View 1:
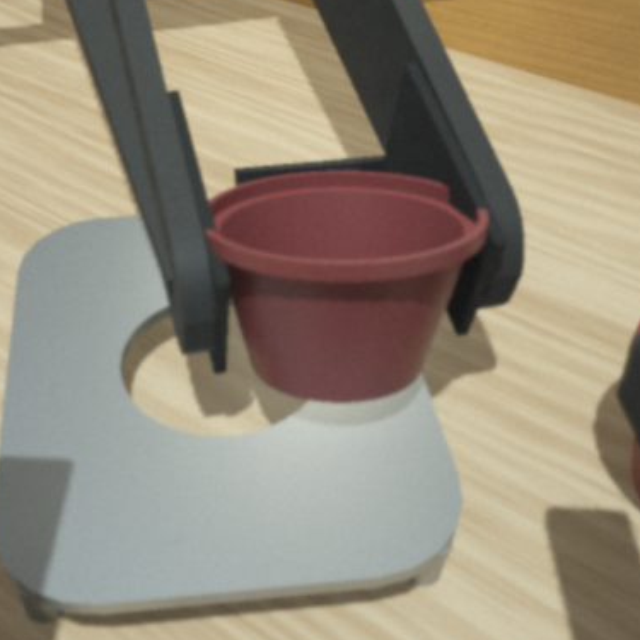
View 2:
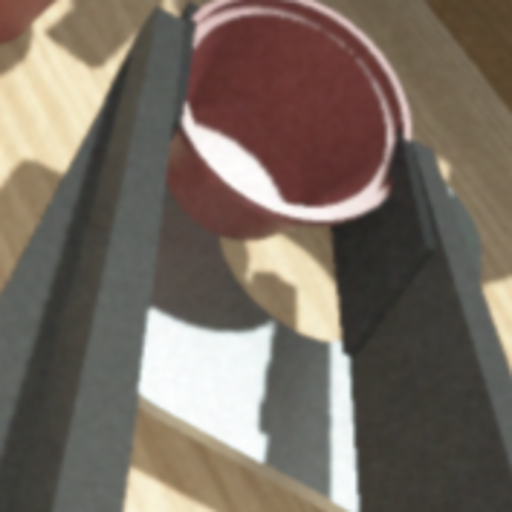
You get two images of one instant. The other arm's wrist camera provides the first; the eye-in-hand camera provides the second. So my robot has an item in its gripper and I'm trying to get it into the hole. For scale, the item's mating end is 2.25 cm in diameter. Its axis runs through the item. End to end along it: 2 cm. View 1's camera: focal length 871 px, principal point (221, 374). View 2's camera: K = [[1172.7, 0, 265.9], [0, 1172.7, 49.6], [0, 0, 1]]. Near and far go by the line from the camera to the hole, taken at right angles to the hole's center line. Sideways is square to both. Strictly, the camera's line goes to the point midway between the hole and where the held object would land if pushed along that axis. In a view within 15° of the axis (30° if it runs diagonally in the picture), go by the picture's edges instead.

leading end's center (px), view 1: (336, 359)
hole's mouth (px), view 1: (221, 359)
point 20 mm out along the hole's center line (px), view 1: (218, 242)
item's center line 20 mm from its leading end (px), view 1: (340, 214)
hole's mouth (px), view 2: (305, 257)
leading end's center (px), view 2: (235, 169)
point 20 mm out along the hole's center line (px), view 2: (380, 167)
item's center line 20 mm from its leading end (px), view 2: (294, 100)
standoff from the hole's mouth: 3.3 mm
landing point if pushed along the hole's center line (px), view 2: (224, 183)
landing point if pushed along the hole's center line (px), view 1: (334, 377)

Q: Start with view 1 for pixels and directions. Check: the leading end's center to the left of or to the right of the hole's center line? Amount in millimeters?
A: right, 15.5 mm

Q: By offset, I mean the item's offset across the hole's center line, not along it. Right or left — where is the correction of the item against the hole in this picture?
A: Left

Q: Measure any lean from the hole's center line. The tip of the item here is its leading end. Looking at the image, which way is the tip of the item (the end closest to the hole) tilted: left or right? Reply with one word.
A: right

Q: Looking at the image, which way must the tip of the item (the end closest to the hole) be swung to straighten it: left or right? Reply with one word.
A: left

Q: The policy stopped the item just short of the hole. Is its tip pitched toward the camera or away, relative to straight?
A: Its tip is pitched toward the camera.

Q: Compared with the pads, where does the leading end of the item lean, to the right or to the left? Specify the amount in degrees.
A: left, 2°

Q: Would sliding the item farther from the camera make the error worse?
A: No

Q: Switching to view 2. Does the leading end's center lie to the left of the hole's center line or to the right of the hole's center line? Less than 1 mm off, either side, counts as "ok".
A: left

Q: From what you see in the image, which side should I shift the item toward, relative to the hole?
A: The right
